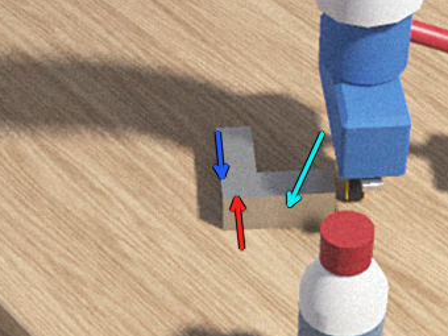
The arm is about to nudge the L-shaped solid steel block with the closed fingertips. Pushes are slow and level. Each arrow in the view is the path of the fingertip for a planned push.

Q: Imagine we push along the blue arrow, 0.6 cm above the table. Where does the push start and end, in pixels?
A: From (217, 132) to (222, 176)

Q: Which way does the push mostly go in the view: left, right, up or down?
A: down

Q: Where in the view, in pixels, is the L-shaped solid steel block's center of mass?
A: (260, 186)

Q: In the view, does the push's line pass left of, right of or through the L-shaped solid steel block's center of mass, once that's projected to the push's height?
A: Left of it

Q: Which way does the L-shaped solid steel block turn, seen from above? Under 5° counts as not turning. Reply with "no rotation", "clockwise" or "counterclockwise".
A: counterclockwise
